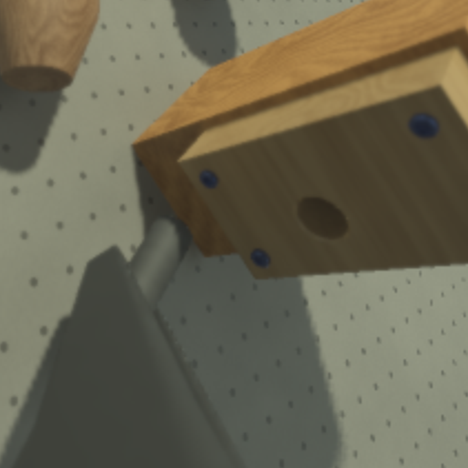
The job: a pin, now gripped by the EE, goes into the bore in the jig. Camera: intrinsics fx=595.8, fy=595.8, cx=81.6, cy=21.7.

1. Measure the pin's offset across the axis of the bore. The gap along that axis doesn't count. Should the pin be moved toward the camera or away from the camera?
toward the camera
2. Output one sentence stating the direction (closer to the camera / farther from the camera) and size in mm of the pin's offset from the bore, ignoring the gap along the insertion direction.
The pin is 25 mm farther from the camera.
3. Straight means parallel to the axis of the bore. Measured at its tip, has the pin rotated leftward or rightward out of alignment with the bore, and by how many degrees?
Leftward, 6°
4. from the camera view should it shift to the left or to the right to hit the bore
to the right
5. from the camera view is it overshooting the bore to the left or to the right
to the left
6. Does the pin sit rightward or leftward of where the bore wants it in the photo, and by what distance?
Leftward, 22 mm
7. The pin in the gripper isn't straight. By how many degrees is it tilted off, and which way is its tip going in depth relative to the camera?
3°, tip toward the camera
